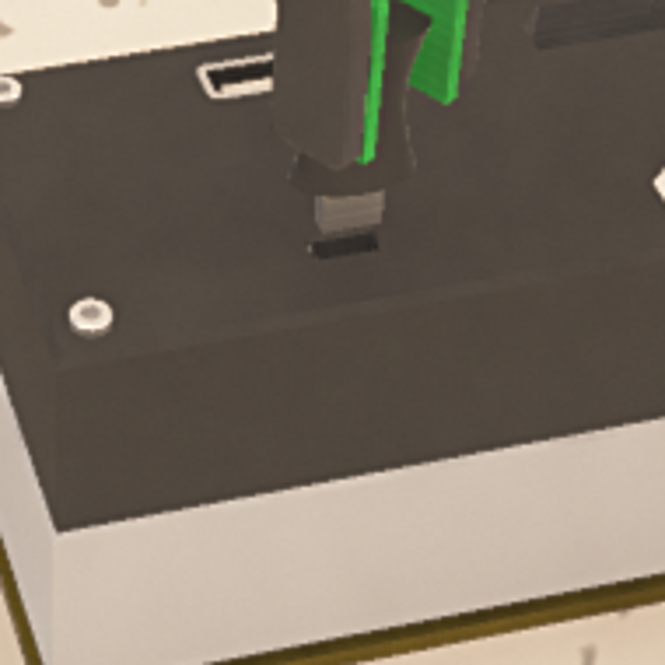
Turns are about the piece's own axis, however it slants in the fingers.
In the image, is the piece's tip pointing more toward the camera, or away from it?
Away
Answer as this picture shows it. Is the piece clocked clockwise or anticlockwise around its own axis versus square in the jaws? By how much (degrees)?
31 degrees clockwise
